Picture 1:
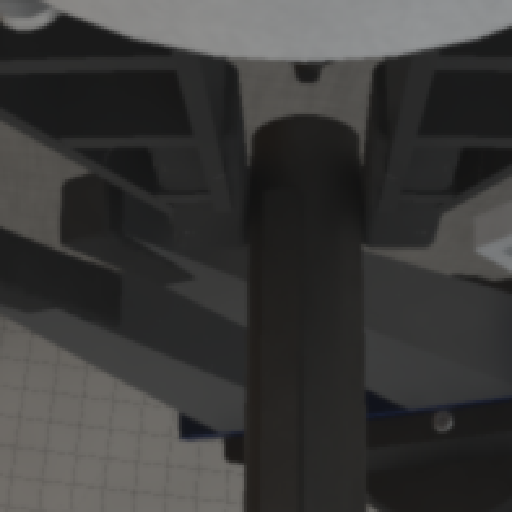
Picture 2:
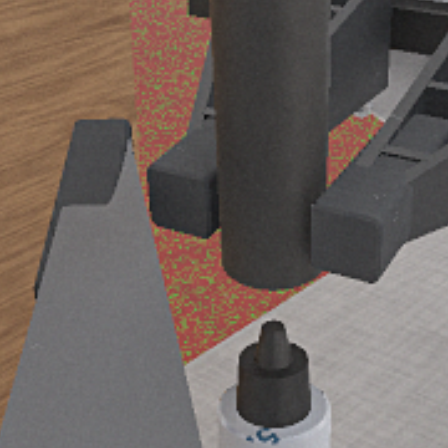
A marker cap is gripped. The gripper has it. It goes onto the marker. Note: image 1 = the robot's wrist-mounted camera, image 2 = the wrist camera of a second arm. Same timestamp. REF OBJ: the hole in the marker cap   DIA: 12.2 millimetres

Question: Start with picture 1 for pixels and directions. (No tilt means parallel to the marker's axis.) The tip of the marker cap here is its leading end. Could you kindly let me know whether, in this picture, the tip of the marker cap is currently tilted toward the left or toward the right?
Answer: The tip is tilted toward the left.

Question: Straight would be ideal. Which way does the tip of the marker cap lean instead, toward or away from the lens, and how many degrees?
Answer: Toward the lens, 5°

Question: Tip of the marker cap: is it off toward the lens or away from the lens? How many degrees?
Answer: Toward the lens, 5°
